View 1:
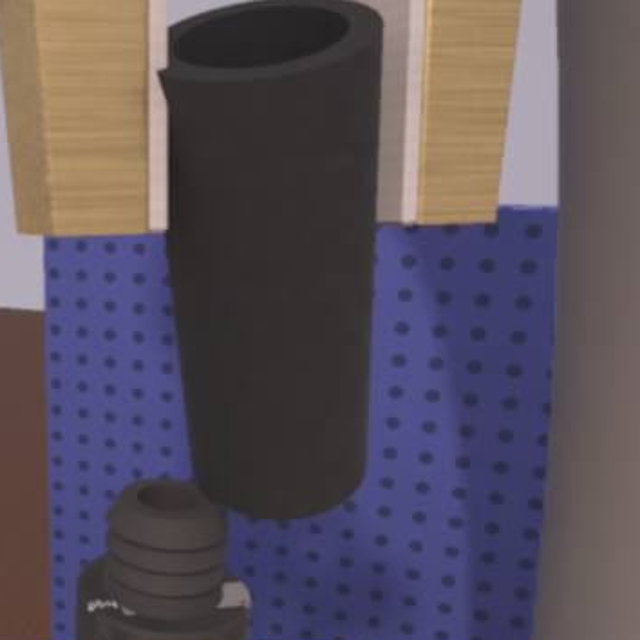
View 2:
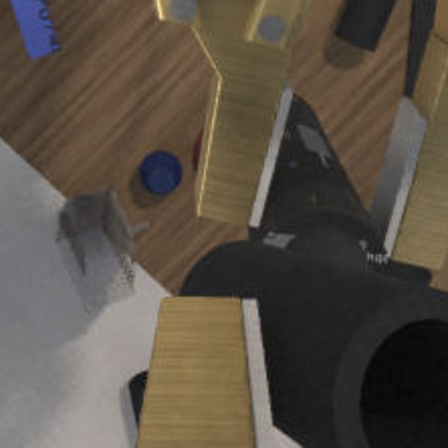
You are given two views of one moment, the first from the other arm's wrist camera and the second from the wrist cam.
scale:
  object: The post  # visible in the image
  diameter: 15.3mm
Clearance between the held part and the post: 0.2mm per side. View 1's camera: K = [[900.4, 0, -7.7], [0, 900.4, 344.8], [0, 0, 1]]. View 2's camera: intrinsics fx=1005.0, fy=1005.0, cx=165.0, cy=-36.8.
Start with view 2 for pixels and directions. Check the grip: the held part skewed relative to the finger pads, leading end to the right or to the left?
Left

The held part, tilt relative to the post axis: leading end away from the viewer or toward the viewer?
Away

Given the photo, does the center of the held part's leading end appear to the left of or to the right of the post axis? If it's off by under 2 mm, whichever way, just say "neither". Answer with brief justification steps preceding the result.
Leading end at [243, 313], post at [334, 304]
Gap along the axis ≈ 4.1 mm
Pushed straight on, it lands at [241, 301]
Its miss has a component of 89.4 px to the left
Scale that way ≈ 6.51 px/mm
Offset = 89.4 / 6.51 = 13.7 mm
=> Left

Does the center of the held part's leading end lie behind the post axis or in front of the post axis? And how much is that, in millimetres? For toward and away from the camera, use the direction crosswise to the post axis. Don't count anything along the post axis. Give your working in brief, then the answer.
View 2: leading end at [243, 313], post at [334, 304]
View 1: leading end at [276, 458], post at [168, 498]
Let g be the gap along the axis, d the offset away from view 2's camera, and s the offset to the right in view 2
s ≈ -13.7 mm
In view 2 it looks -2.8 mm out along the axis: 0.44 g + 0.9 d + 0.09 s = -2.8
In view 1 it looks 6.2 mm out along the axis: 0.9 g + 0.33 d - 0.27 s = 6.2
Solving: g = 4.2 mm, d = -3.8 mm
=> 3.8 mm in front

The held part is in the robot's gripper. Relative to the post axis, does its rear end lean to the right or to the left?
Right

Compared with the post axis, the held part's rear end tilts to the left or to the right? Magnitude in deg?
20° right
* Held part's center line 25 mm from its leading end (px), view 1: [269, 295]
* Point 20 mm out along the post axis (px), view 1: [178, 344]
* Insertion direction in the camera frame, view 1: [-0.01, 0.96, 0.28]
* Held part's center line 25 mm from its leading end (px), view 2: [311, 345]
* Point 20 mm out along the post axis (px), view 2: [357, 369]
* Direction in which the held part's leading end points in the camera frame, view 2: [-0.27, 0.17, 0.95]
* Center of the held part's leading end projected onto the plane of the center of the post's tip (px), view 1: [273, 488]

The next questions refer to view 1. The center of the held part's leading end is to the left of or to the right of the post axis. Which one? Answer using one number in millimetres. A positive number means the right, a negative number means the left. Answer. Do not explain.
12.7

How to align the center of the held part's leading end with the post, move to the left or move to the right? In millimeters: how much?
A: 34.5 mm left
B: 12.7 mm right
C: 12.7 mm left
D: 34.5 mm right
C
